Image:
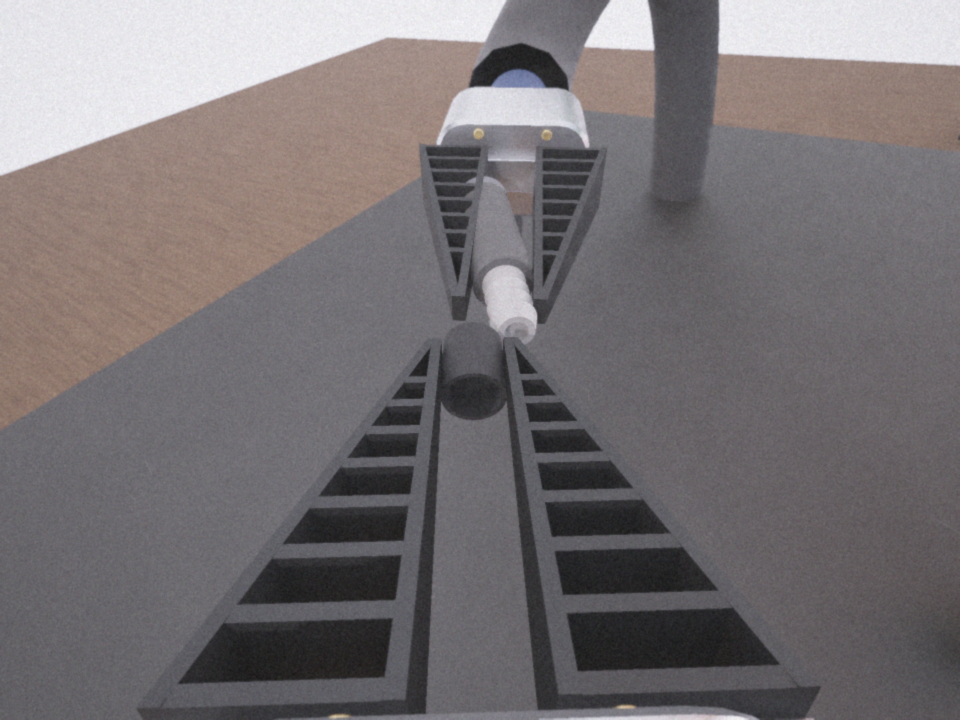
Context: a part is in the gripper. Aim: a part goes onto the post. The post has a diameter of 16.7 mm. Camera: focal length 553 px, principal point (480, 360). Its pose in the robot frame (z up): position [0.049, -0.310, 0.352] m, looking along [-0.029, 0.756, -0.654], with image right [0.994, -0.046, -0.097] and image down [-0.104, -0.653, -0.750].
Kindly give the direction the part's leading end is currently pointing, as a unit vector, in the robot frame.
[0.02, 1.00, 0.00]

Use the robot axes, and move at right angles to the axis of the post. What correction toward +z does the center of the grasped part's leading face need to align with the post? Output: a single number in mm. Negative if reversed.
2.1

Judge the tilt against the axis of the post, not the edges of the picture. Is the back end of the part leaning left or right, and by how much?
Left, 4.8°

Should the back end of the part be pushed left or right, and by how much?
Right, 4.8°

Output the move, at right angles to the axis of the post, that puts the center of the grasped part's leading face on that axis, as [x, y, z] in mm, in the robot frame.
[15.4, 1.0, 2.1]

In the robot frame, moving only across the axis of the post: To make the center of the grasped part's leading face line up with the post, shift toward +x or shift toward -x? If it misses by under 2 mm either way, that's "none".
+x

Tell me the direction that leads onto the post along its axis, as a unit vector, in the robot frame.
[-0.06, 1.00, 0.00]

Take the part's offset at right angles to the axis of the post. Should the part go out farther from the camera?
No
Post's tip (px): (516, 332)
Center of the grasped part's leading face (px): (472, 345)
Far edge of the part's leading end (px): (477, 367)
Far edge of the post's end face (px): (519, 346)
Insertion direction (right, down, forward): [-0.11, -0.65, 0.75]
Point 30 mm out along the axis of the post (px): (532, 393)

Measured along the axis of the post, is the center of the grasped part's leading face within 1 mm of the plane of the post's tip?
Yes
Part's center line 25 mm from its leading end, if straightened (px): (480, 396)
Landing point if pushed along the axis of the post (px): (472, 343)
